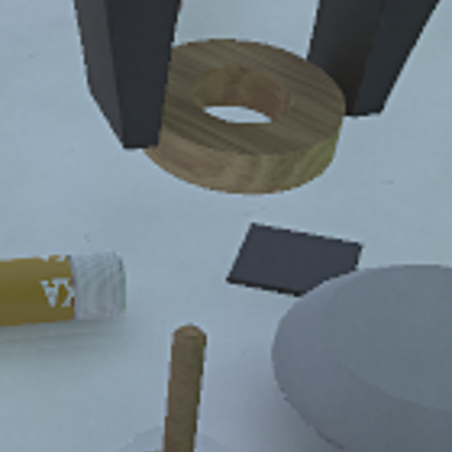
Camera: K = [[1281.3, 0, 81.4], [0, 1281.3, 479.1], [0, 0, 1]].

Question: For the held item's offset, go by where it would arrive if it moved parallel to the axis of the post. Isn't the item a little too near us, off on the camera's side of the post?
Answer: Yes
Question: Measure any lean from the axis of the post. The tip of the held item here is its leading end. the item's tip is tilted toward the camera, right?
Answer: no
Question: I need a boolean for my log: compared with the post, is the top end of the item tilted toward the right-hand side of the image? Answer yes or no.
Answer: yes
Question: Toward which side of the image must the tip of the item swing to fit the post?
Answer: Right
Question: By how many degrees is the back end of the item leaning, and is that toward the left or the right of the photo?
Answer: 3°, toward the right.
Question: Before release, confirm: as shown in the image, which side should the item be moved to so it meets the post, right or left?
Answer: Left
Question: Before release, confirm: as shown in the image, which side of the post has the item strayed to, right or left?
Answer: Right
